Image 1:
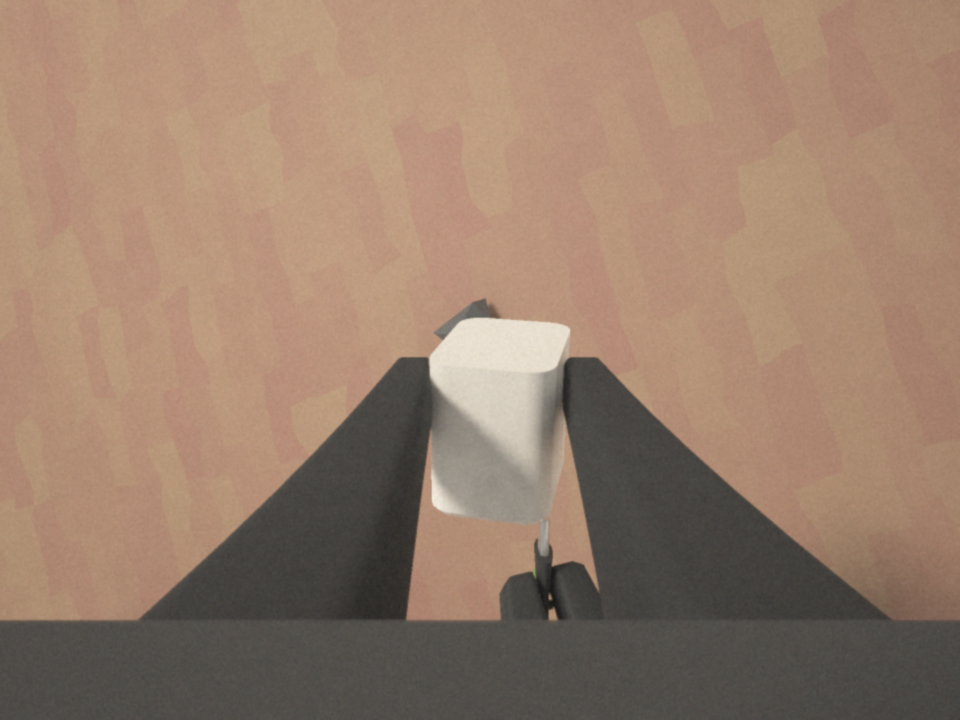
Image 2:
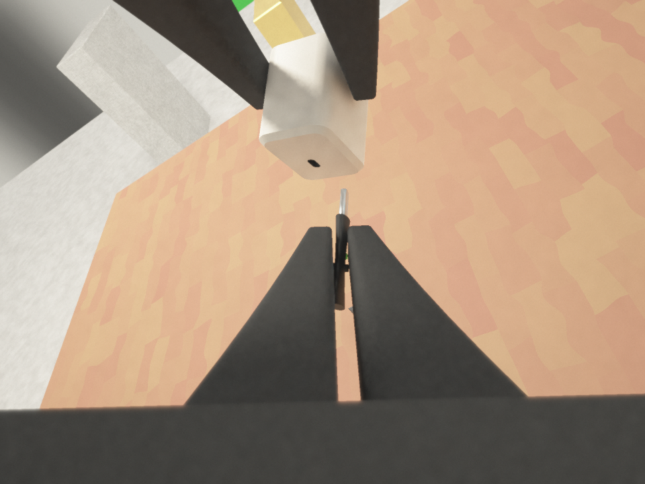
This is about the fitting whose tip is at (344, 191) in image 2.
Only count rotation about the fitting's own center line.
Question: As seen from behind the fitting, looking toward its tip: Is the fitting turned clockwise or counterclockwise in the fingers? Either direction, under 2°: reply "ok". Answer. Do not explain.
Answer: Counterclockwise

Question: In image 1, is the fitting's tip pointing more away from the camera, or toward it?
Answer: Toward

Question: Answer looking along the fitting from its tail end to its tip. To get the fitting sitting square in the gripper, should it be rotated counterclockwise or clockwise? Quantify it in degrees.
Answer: Clockwise, 10°

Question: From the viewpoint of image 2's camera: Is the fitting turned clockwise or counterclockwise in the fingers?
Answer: Counterclockwise

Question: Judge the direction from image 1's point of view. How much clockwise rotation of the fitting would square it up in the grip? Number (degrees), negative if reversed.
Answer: -10
